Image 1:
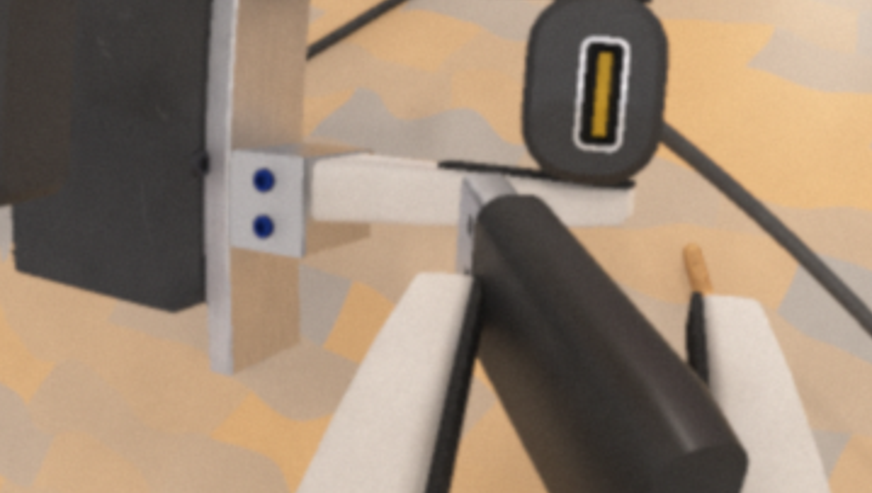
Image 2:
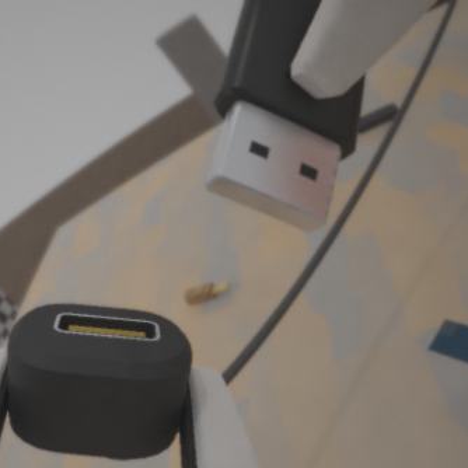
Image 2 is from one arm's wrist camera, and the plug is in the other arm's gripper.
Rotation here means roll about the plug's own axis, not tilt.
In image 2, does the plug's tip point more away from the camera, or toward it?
Toward
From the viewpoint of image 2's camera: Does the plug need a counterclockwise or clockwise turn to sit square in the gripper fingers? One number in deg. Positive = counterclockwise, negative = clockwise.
-3.6
